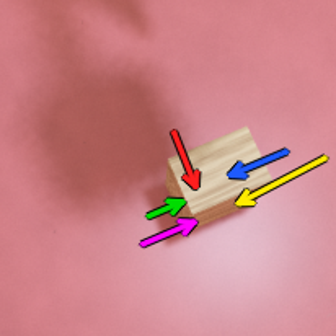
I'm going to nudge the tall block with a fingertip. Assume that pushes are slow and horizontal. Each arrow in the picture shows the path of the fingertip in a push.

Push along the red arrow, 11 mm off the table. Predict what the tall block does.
It slides, and turns counterclockwise by about 20° (seen from above).
